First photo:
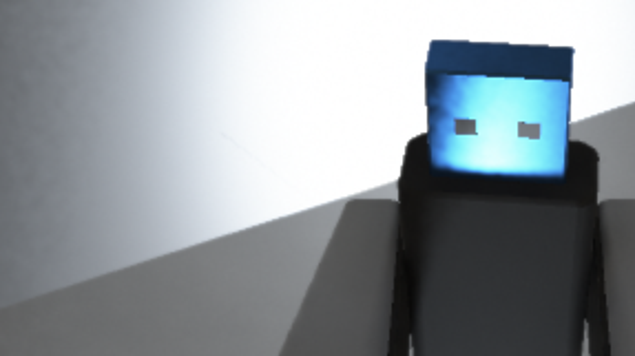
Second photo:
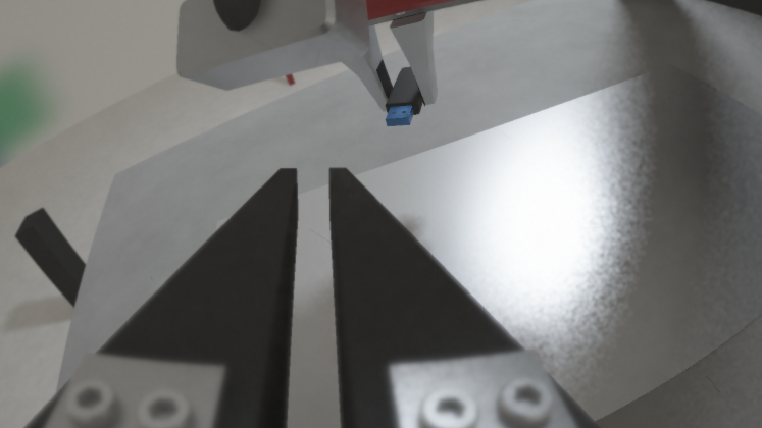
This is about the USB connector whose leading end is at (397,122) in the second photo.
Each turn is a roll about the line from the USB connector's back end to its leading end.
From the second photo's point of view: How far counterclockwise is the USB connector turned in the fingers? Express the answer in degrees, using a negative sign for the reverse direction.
-5
